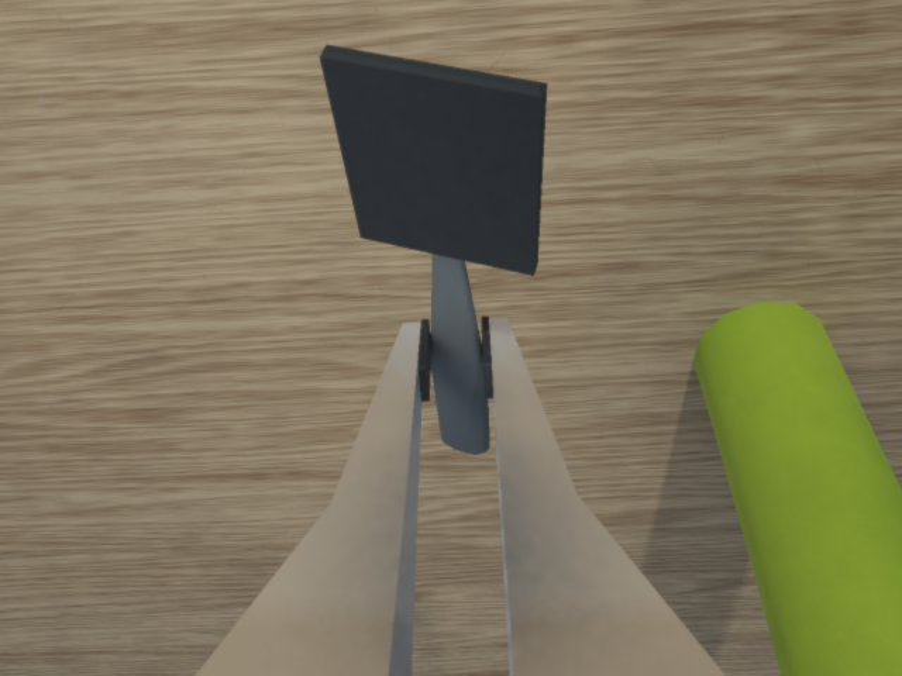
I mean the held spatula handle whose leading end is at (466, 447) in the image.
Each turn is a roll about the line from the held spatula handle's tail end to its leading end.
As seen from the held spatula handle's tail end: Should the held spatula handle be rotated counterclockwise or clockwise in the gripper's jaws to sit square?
Counterclockwise

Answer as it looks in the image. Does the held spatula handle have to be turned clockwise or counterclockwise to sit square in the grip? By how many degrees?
18° counterclockwise

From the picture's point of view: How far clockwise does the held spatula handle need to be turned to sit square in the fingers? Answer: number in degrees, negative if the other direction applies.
-18

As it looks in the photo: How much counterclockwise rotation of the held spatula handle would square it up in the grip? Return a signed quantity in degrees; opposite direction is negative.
18
